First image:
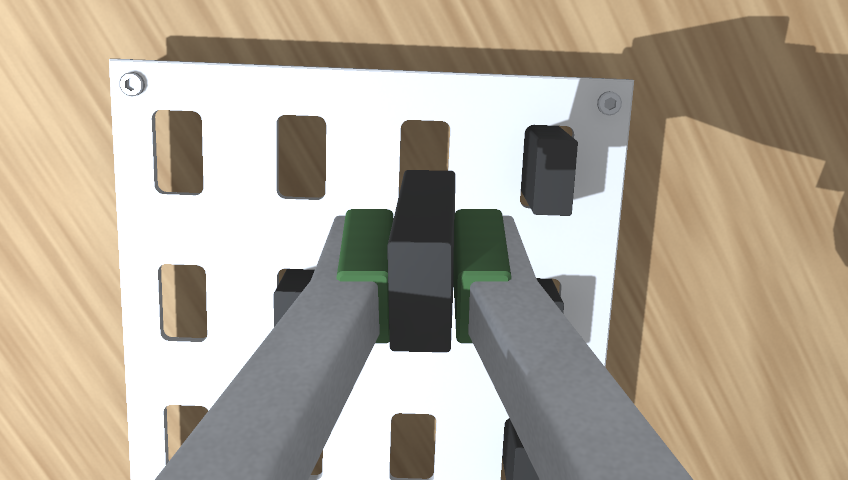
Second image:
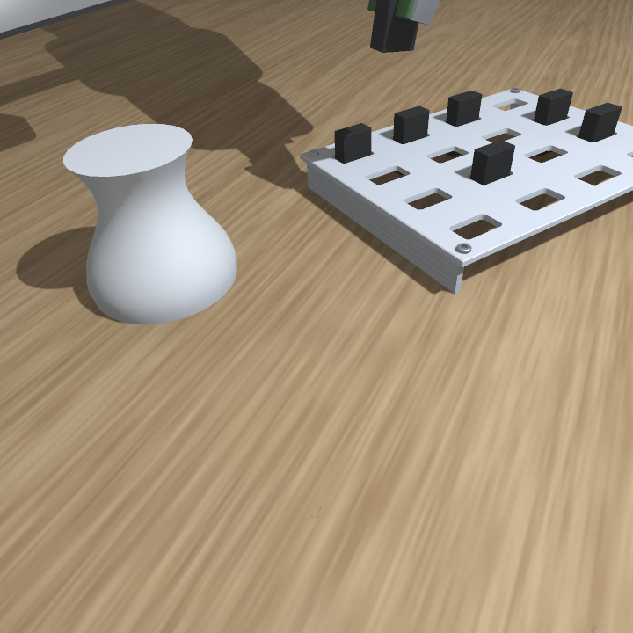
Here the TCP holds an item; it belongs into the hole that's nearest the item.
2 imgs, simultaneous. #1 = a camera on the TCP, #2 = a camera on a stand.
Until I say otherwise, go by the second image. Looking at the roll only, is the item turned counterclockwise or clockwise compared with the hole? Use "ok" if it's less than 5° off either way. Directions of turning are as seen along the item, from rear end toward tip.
ok
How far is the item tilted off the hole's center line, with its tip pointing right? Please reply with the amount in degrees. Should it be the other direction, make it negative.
-8
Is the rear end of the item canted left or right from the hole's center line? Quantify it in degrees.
Right, 8°
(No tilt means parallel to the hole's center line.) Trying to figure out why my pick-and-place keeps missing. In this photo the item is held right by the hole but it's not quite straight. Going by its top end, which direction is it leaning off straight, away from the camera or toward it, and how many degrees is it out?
Away from the camera, 3°
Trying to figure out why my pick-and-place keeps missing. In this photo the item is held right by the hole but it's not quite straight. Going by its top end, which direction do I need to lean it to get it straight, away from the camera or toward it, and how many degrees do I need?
Toward the camera, 3°
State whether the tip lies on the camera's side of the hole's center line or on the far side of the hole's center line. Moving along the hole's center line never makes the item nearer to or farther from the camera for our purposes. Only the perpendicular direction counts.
Far side
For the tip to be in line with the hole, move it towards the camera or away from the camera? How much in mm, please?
Towards, 0.9 mm
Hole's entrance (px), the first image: x=424, y=162
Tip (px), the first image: x=429, y=217
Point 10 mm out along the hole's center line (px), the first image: x=424, y=170
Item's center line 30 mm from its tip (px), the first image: x=420, y=292
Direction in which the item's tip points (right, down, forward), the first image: [0.05, -0.38, 0.92]
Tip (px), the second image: x=391, y=49
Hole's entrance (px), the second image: x=387, y=175
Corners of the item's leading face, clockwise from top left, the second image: x=369, y=47, x=400, y=45, x=414, y=50, x=382, y=52
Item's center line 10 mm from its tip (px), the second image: x=396, y=22
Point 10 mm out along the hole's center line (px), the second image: x=388, y=155
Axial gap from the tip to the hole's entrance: 55.9 mm
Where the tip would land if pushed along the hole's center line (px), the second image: x=386, y=174
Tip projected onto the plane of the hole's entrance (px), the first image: x=428, y=163
